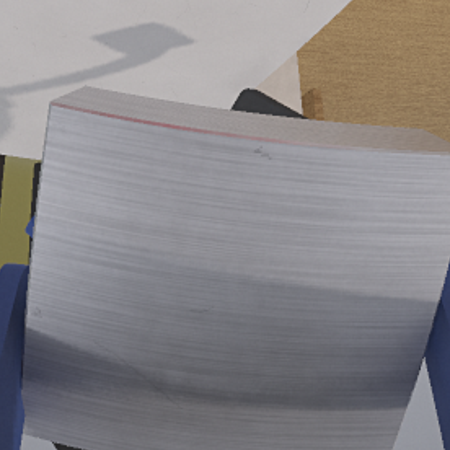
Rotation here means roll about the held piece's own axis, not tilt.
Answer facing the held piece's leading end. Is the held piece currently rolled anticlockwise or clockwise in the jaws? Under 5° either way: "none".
anticlockwise
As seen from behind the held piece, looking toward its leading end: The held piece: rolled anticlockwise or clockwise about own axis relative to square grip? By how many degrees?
clockwise, 10°
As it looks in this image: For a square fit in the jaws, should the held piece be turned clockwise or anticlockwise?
anticlockwise
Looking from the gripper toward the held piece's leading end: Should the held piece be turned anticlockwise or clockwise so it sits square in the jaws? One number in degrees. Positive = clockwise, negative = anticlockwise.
-10
